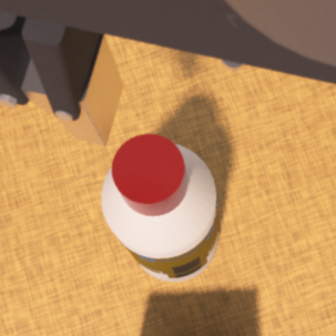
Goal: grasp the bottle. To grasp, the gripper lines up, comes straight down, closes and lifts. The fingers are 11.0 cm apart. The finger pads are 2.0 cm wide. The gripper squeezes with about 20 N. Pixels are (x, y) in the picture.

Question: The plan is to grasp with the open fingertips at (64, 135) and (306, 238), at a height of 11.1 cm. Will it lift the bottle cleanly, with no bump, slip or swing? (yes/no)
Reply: yes
